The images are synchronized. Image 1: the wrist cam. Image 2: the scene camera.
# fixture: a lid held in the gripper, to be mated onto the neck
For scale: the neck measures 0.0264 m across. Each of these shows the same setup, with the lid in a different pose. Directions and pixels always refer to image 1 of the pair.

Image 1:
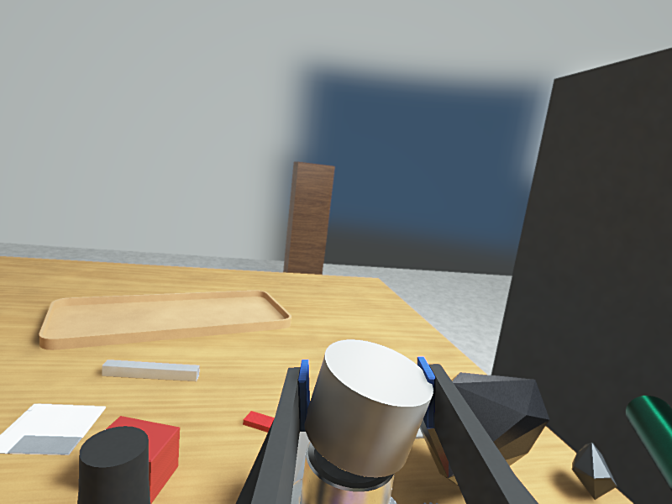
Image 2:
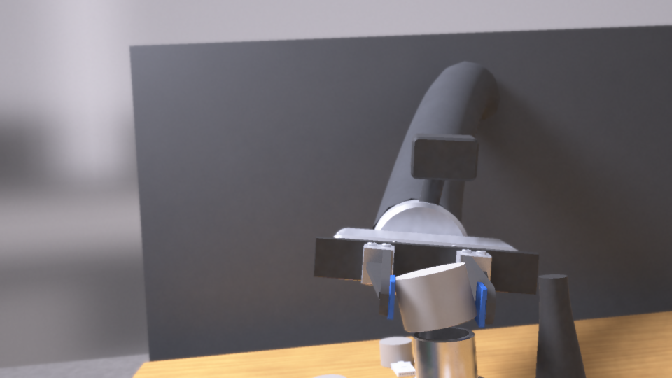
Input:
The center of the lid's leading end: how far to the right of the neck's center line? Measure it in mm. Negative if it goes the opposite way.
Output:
+1

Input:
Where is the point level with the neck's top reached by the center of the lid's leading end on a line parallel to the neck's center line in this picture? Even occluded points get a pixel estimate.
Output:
(353, 450)

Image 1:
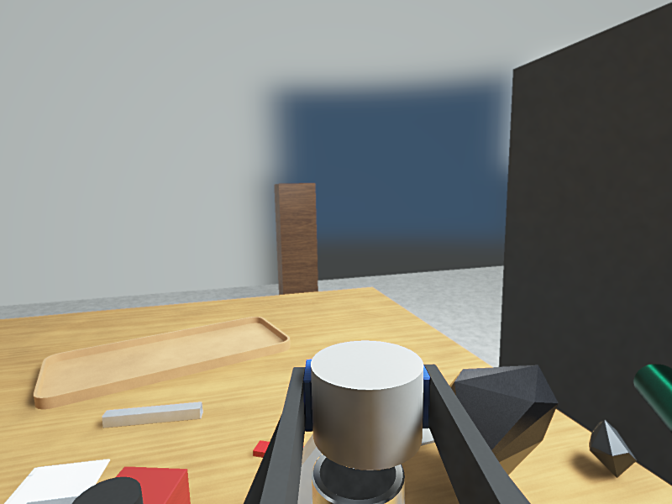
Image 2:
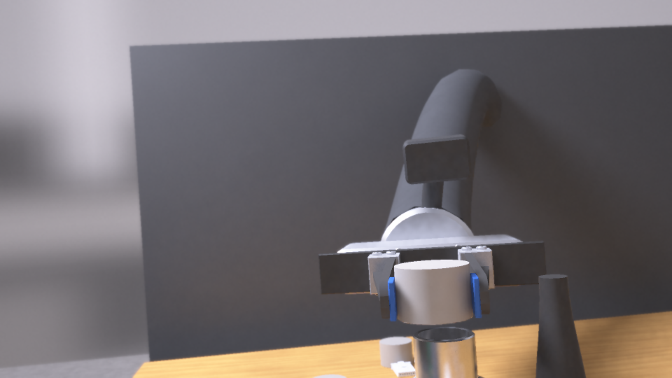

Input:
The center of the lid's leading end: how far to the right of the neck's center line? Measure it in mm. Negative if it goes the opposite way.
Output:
+3

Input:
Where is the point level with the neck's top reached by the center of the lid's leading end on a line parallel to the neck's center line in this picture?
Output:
(367, 459)
